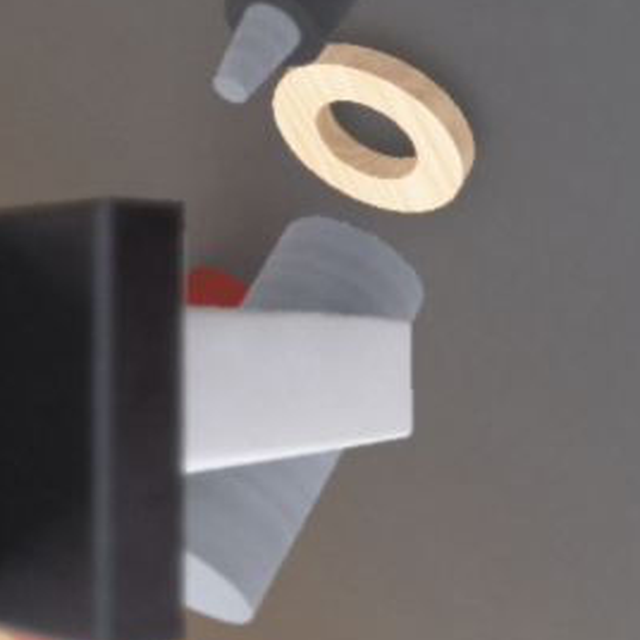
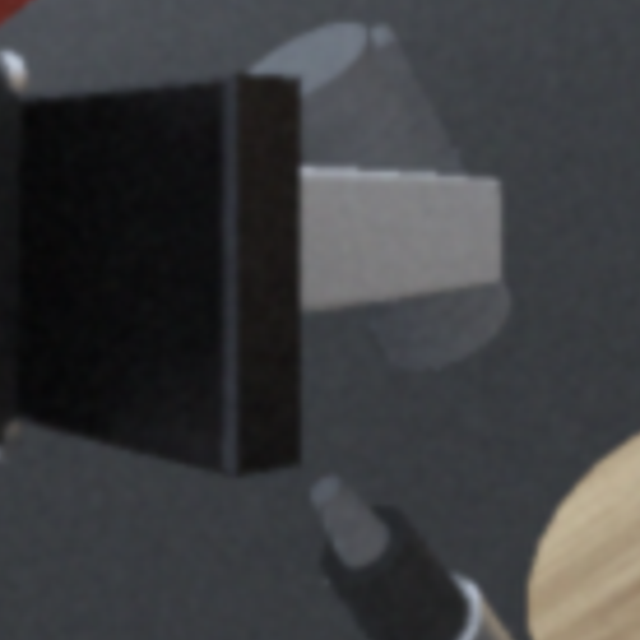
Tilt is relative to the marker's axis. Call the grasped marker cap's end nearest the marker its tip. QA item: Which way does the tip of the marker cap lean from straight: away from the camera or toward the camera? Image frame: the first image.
The tip leans 2° toward the camera.
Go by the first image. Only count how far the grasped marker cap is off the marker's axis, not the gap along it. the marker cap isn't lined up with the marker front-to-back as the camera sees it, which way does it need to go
forward, toward the camera
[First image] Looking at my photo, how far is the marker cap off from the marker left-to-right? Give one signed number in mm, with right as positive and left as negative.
+19.3 mm
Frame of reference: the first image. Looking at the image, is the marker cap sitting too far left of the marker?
No
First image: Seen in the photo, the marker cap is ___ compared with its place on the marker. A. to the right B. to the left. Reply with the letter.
A
